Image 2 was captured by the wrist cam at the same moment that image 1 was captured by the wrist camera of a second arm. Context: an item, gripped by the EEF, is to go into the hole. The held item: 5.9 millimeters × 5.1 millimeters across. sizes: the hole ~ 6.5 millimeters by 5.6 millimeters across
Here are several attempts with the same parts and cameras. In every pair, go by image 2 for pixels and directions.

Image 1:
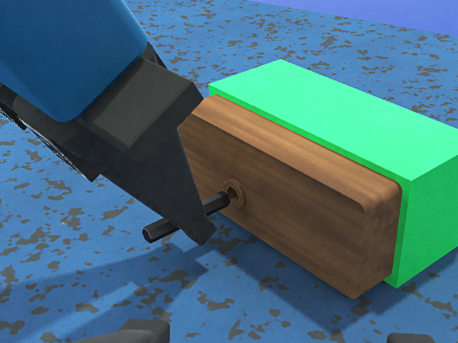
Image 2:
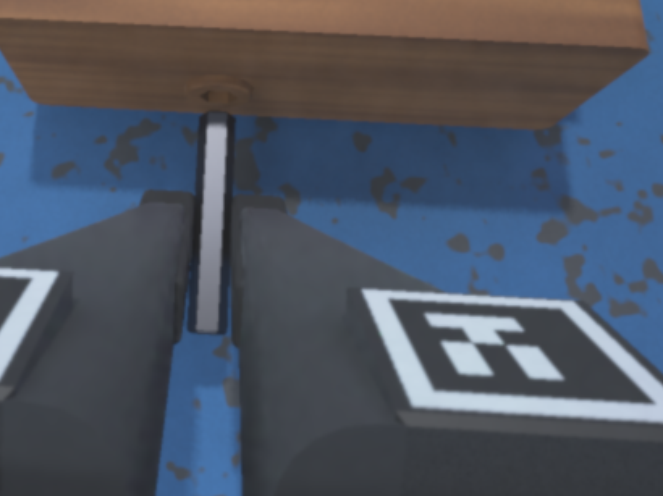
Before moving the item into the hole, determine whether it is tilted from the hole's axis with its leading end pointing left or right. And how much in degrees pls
0.0°
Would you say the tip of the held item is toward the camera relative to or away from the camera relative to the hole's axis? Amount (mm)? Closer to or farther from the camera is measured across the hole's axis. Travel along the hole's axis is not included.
0 mm

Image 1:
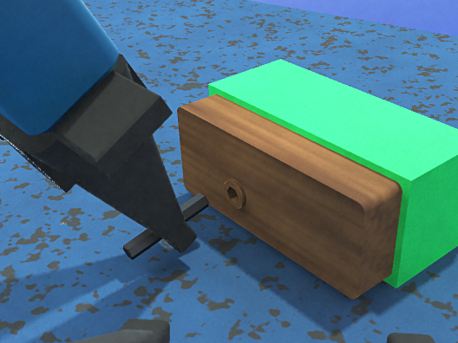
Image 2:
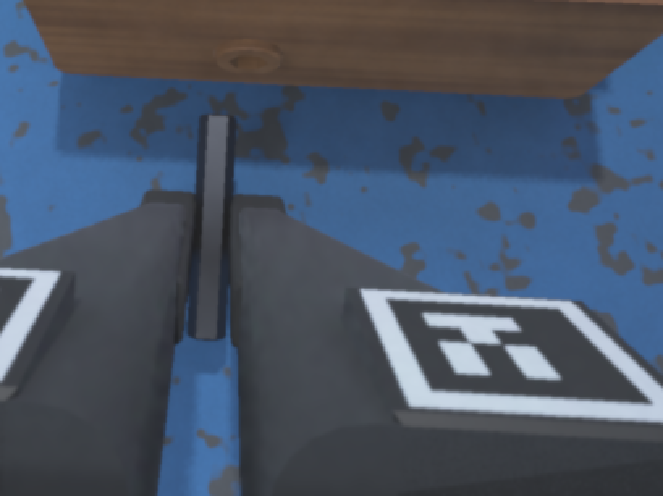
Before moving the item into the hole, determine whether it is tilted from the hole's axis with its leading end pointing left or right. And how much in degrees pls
right, 0.6°
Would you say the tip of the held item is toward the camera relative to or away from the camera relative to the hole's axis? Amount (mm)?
0 mm

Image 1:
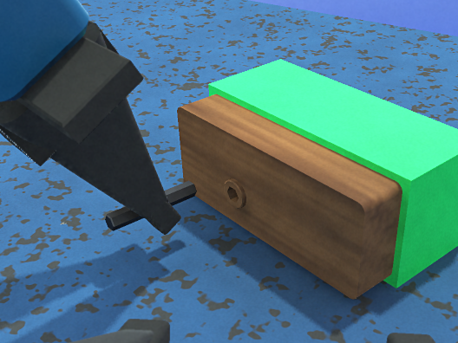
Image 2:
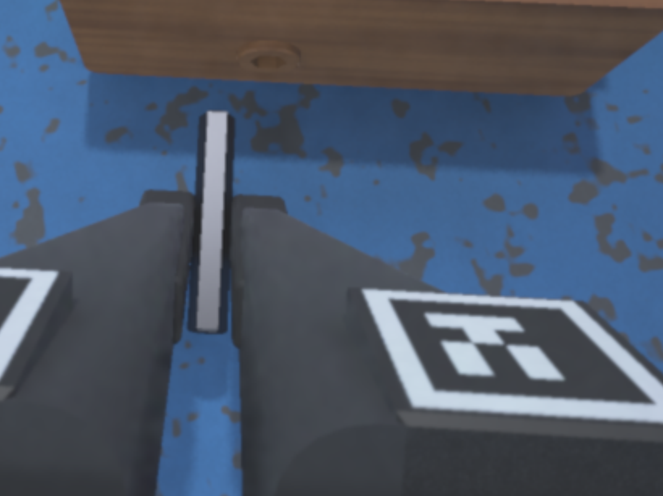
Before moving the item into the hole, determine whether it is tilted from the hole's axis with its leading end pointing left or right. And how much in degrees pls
left, 0.1°
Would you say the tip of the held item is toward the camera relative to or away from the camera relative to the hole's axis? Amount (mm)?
toward, 4 mm

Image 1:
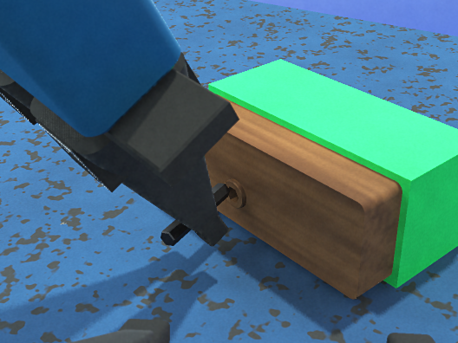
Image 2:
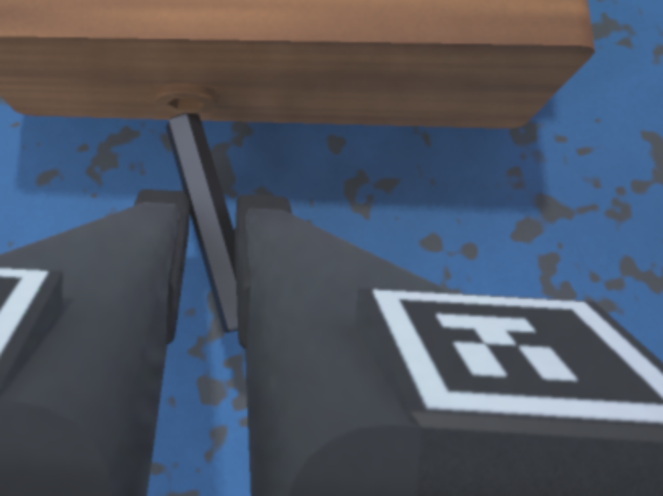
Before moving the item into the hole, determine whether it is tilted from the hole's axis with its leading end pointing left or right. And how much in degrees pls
left, 18.9°
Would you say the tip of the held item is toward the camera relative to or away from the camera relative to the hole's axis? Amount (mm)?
toward, 4 mm

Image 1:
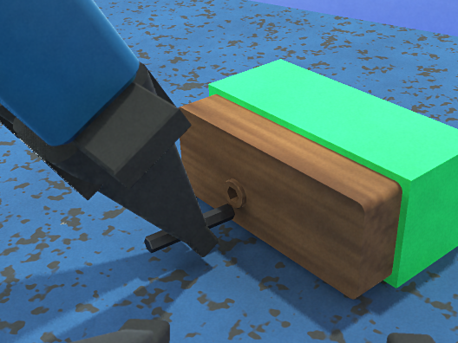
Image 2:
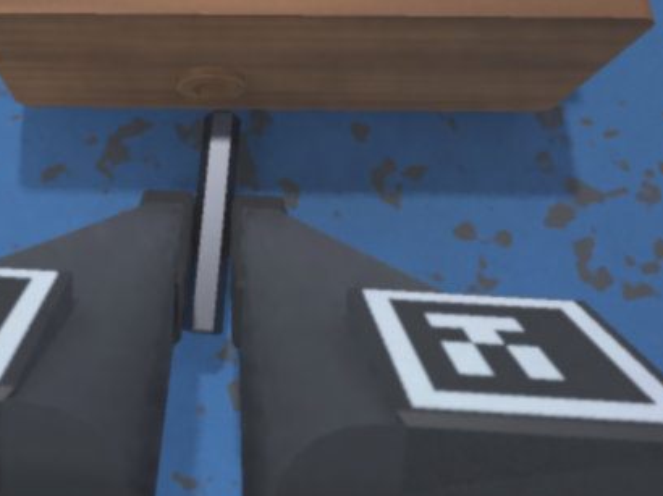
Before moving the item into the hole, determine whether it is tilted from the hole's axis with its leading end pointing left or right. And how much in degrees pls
right, 5.2°
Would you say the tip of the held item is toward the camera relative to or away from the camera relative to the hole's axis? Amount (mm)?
away, 5 mm
